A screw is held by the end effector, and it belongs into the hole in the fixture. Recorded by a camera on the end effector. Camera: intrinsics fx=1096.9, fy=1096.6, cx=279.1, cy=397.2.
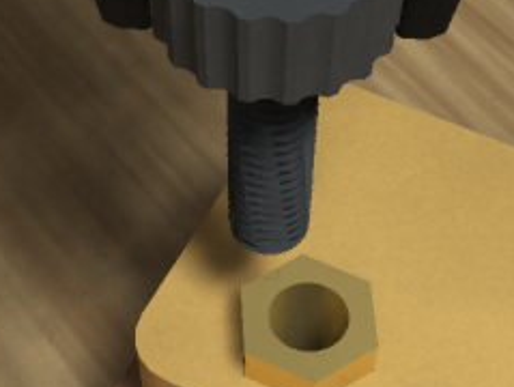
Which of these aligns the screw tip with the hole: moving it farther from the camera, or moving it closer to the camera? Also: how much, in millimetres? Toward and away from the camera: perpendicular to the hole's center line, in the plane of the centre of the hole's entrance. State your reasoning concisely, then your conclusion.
Tip at (268, 224), hole at (308, 316)
Gap along the axis ≈ 13.1 mm
Pushed straight in, it lands at (267, 283)
Its miss has a component of 30.1 px farther from the camera
Scale that way ≈ 6.34 px/mm
Offset = 30.1 / 6.34 = 4.7 mm
Final answer: Closer, 4.7 mm
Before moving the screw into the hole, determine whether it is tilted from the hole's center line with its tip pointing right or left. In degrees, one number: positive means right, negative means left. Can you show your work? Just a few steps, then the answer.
Tip at (268, 224)
30 mm back along its center line: (274, 37)
If it were straight, that would be at (274, 39)
The difference has a component of 0.4 px left
At about 10.1 px/mm, that's 0.4 / 10.1 = 0.0 mm
Its upper end leans asin(0.0 / 30) = 0° that way
Final answer: 0
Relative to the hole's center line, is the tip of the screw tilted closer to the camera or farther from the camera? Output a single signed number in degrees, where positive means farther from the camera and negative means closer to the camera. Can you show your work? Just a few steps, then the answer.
Tip at (268, 224)
30 mm back along its center line: (274, 37)
If it were straight, that would be at (274, 39)
The difference has a component of 2.3 px farther from the camera
At about 7.36 px/mm, that's 2.3 / 7.36 = 0.3 mm
Its upper end leans asin(0.3 / 30) = 1° that way, so its tip points closer to the camera
Final answer: -1
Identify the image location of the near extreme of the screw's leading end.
(266, 256)
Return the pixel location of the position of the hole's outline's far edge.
(310, 282)
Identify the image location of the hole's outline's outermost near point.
(306, 351)
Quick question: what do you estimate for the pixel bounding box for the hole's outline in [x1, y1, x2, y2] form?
[268, 282, 349, 351]
